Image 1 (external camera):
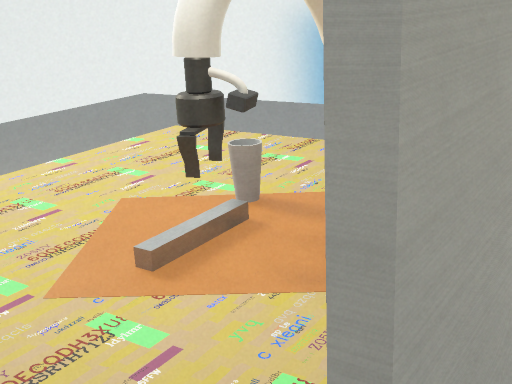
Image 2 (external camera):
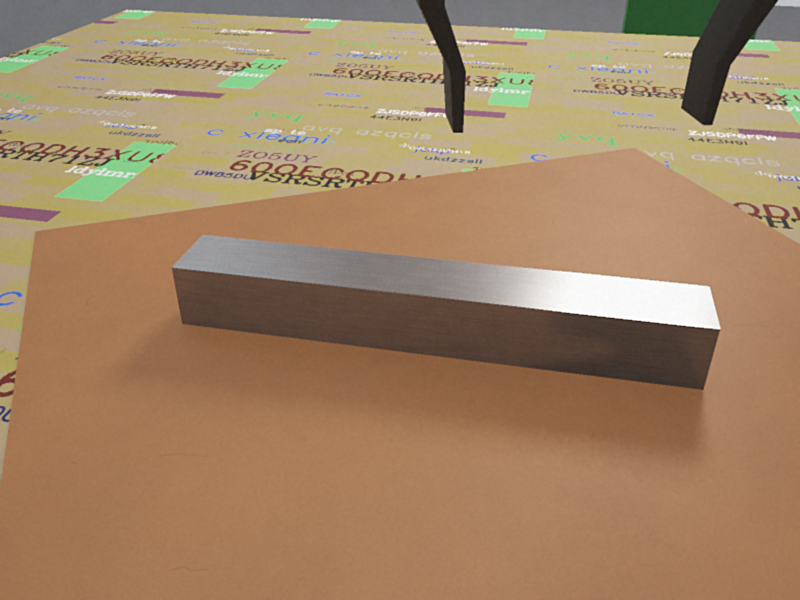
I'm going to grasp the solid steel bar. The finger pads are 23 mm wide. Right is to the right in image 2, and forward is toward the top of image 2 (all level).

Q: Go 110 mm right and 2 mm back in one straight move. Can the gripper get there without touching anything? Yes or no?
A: No
